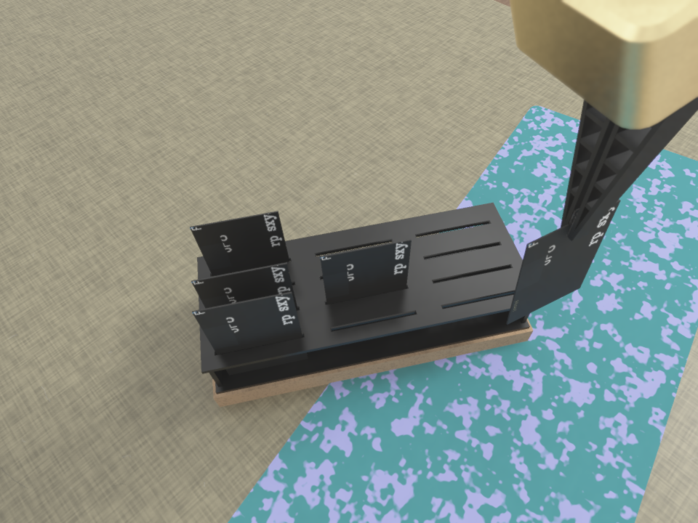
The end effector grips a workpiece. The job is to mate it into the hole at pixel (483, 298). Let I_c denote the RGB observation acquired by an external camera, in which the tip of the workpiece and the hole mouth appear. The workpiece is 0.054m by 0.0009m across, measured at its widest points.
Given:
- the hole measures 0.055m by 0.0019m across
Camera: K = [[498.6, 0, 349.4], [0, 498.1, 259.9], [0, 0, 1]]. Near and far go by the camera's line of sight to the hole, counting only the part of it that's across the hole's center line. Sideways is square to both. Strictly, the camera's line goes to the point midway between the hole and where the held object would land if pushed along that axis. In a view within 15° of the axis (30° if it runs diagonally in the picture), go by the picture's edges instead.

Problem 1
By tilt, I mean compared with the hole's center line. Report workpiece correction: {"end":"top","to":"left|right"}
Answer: {"end":"top","to":"right"}
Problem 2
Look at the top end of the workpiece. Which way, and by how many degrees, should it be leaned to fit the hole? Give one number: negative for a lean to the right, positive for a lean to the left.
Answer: -5°
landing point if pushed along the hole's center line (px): [541, 309]
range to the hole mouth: 33.7 cm
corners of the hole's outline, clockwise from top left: [442, 305], [521, 289], [523, 291], [443, 308]
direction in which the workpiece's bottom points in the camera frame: [0.14, 0.56, 0.82]
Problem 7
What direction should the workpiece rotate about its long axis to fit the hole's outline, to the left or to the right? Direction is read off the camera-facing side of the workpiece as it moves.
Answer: left
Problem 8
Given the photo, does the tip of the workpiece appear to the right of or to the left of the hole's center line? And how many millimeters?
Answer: 35 mm right
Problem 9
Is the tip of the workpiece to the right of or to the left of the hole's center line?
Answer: right
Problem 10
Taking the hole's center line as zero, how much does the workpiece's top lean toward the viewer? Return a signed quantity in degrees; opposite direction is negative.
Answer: 4
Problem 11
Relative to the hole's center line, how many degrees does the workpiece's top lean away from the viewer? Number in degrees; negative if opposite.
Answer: -4
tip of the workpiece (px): [543, 305]
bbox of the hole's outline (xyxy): [442, 289, 523, 308]
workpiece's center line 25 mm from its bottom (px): [550, 285]
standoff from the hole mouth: 4 mm
